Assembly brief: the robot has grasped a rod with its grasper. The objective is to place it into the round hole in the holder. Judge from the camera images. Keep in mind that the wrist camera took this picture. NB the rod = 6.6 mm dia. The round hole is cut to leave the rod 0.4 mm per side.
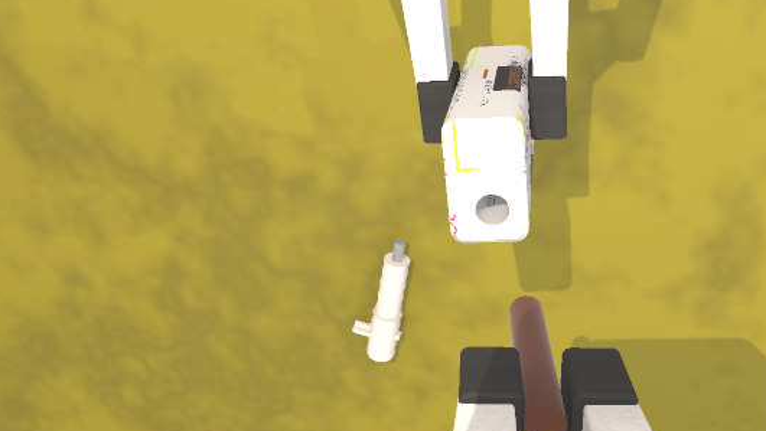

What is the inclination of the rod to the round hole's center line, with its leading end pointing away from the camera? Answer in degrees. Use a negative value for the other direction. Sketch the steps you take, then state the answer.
If it were straight, the rod would be seen about 32° from end-on
It's seen about 22° from end-on
Its rear end leans 32 - 22 = 10° towards the camera, so its leading end points away from the camera
=> 10
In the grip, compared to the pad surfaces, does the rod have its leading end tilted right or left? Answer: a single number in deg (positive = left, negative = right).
0
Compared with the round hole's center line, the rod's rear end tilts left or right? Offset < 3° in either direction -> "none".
Right
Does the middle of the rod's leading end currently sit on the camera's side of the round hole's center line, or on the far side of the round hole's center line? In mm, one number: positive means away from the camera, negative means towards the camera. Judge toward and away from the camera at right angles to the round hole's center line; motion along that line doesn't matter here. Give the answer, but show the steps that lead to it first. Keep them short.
Leading end at (526, 311), round hole at (492, 209)
Gap along the axis ≈ 24.5 mm
Pushed straight in, it lands at (529, 252)
Its miss has a component of 38.4 px away from the camera
Scale that way ≈ 4.05 px/mm
Offset = 38.4 / 4.05 = 9.5 mm
=> 9.5
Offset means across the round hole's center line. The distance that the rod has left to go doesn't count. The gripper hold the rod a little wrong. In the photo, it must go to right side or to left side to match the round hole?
Left side
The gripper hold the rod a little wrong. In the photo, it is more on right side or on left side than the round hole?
Right side
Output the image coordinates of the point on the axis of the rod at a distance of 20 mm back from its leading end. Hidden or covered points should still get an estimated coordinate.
(533, 355)
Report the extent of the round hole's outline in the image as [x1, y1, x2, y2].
[475, 194, 509, 225]
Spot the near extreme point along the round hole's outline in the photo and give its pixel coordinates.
(493, 194)
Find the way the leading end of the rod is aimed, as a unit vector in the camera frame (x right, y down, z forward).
[-0.04, -0.27, 0.96]
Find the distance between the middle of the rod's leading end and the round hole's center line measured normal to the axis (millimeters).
13.1
